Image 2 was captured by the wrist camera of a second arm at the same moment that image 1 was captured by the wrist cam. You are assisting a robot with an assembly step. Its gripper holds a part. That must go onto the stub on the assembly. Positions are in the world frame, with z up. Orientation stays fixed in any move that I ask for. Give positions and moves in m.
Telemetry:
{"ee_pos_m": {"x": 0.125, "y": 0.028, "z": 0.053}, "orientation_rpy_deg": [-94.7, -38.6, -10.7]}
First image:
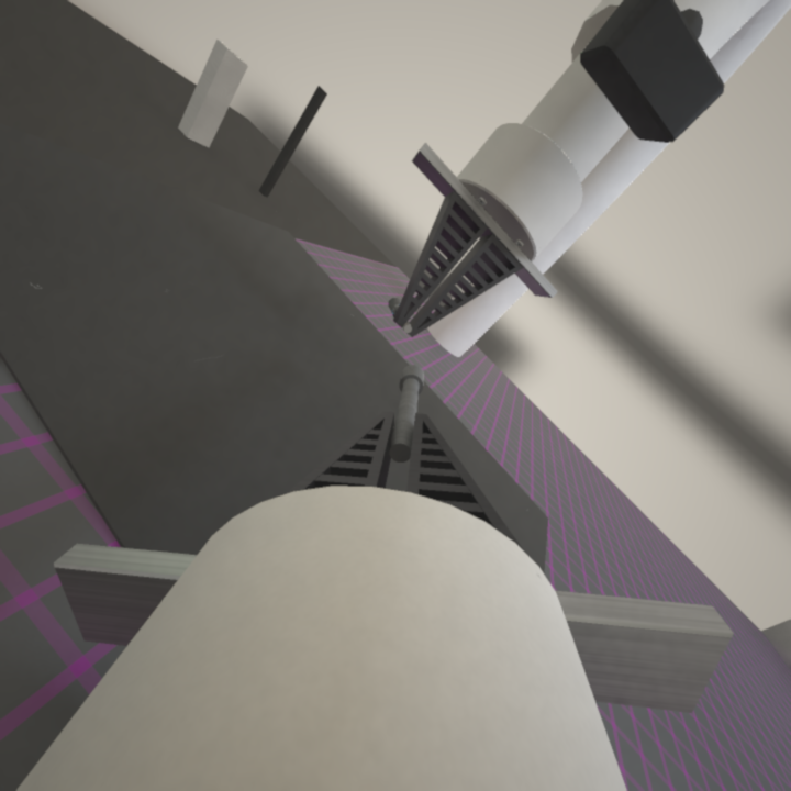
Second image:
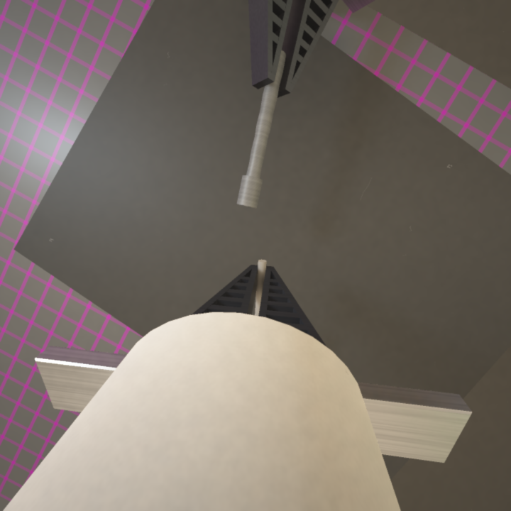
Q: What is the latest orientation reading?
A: [-94.7, -38.6, -10.7]

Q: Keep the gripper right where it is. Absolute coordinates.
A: {"x": 0.125, "y": 0.028, "z": 0.053}
